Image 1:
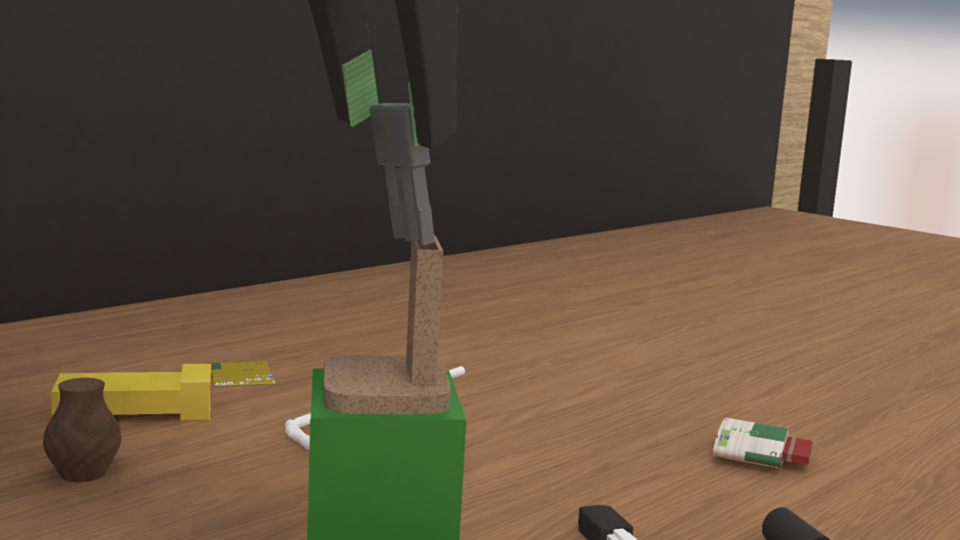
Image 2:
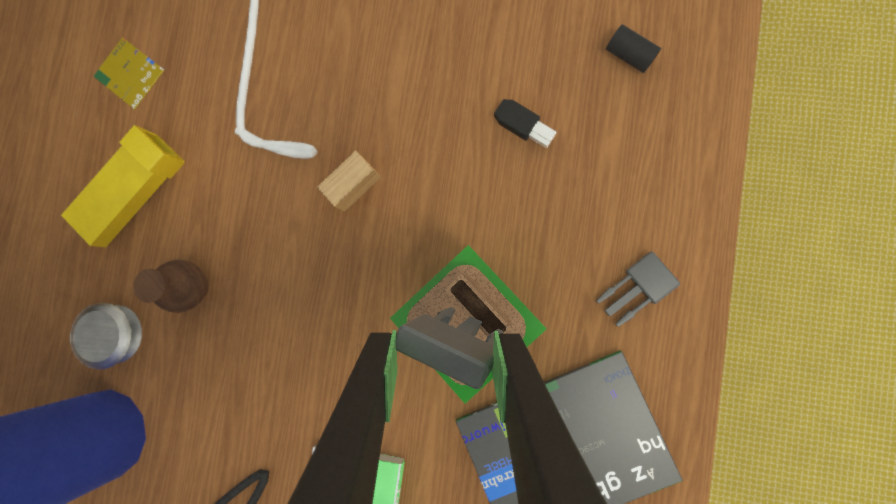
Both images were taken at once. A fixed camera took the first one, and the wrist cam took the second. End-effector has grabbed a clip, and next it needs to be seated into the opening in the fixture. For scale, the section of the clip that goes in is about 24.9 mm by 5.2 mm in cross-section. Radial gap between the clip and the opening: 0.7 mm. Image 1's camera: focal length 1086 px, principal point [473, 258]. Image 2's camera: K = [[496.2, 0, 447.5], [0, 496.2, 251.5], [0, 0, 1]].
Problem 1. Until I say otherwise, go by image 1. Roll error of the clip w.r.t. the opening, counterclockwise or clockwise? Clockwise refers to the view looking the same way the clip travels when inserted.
Counterclockwise
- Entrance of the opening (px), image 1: [426, 242]
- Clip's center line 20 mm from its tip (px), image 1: [406, 186]
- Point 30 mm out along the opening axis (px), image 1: [430, 162]

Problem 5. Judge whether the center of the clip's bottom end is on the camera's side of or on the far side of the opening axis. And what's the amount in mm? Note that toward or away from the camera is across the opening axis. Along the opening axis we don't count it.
3.8 mm to the camera's side
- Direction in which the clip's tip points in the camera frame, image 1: [0.13, 0.97, 0.22]
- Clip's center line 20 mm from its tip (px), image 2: [462, 335]
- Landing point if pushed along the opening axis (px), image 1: [413, 243]
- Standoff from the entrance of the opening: 1.4 mm
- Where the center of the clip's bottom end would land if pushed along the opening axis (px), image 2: [474, 324]
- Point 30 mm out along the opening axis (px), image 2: [472, 312]
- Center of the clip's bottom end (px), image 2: [474, 324]
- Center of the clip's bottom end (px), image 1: [414, 240]
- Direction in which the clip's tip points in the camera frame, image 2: [0.25, -0.05, 0.97]

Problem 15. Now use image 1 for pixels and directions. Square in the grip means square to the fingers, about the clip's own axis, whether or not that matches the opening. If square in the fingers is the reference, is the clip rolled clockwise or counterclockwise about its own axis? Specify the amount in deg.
21.6 degrees clockwise
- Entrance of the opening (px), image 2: [478, 309]

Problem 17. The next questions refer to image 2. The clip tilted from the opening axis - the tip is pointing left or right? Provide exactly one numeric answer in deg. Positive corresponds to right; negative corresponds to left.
7.8

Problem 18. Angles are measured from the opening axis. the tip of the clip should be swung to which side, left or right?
left
